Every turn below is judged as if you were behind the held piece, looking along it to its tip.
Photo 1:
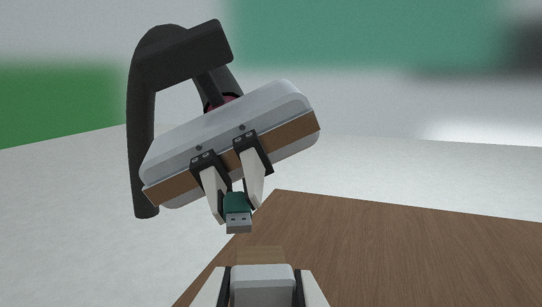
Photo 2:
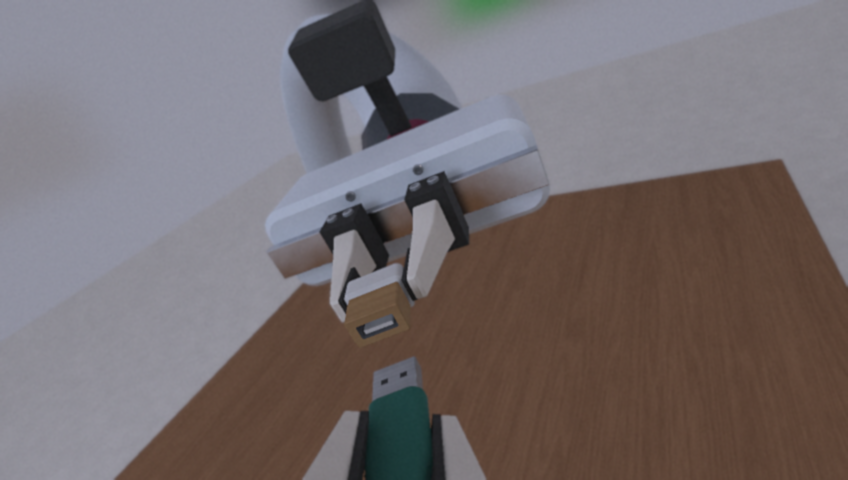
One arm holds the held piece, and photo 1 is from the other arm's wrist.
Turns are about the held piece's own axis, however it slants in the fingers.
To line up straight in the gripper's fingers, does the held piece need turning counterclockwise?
No
